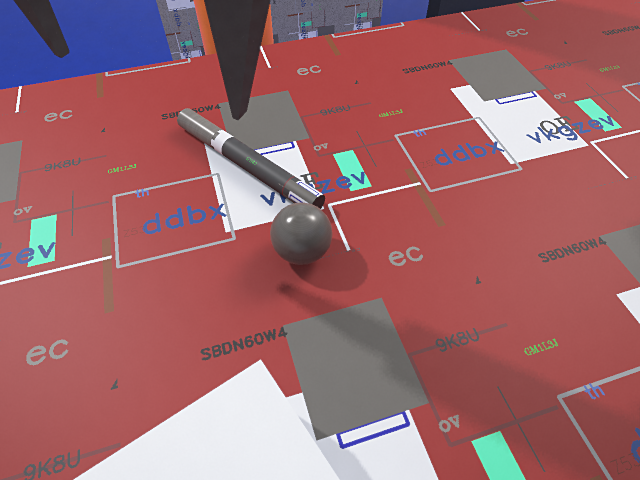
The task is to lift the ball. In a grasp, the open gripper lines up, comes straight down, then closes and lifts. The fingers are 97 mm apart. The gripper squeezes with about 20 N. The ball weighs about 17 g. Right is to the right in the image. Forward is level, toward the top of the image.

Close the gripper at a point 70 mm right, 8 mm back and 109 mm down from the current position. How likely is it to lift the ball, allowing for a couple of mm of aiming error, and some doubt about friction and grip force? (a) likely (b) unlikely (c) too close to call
a

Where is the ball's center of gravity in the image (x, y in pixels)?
[301, 233]
